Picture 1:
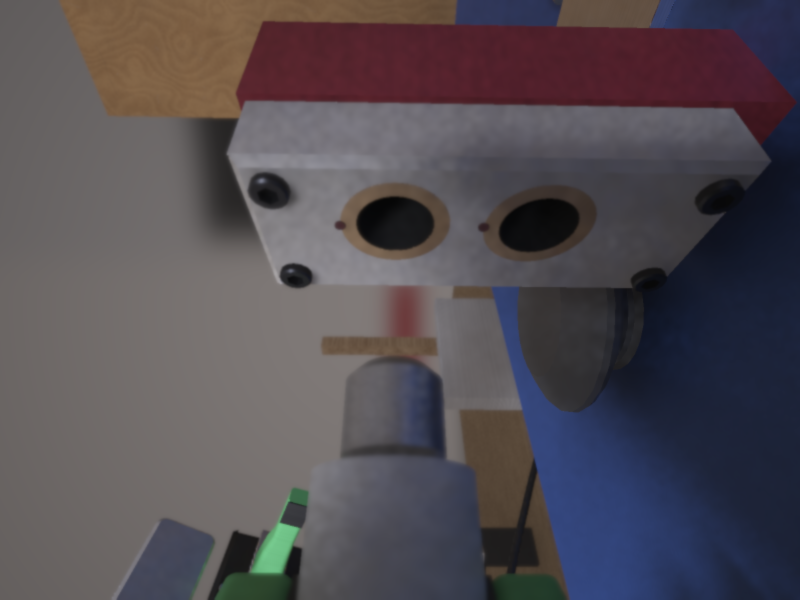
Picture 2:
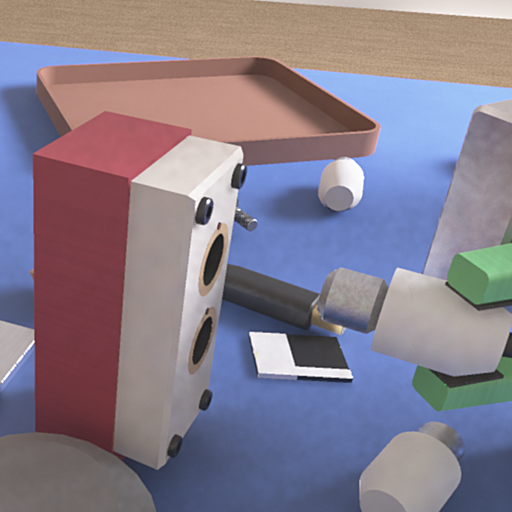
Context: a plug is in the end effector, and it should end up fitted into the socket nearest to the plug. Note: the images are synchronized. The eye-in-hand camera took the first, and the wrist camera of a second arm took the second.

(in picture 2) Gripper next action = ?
It's lined up and straight, so slide it straight in.
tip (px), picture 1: x=394, y=370
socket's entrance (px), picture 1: x=395, y=225
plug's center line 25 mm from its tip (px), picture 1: x=392, y=581
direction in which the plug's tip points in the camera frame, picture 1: [0.00, -0.84, 0.55]
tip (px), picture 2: x=323, y=291
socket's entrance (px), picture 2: x=213, y=259
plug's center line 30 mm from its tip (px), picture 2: x=458, y=330
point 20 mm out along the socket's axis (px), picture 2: x=290, y=282
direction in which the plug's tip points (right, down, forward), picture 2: [-0.86, -0.28, 0.42]
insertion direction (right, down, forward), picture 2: [-0.86, -0.28, 0.42]
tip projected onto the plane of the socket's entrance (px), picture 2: x=213, y=260
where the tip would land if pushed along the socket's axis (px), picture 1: x=396, y=225
